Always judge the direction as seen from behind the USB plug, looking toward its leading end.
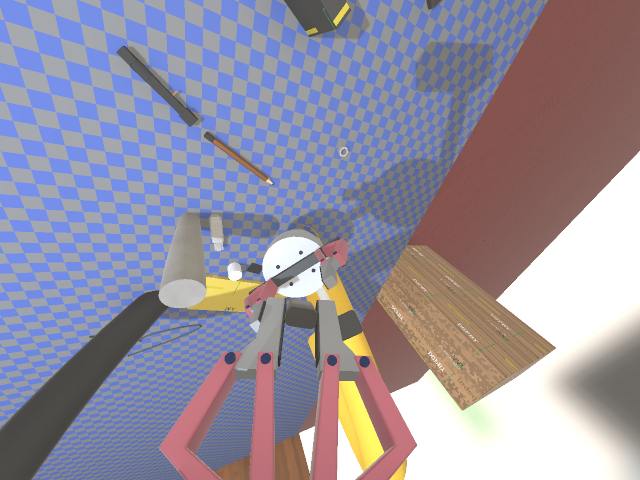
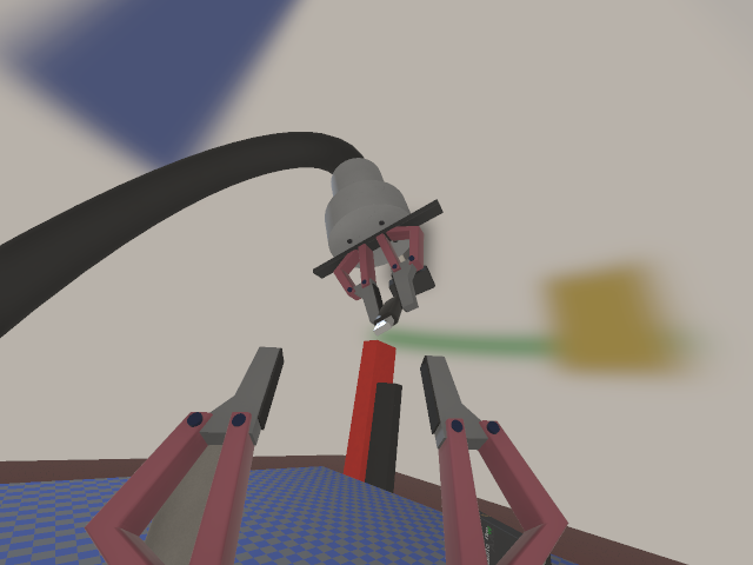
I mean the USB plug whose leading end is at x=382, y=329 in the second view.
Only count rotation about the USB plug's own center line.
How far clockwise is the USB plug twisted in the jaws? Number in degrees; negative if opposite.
6
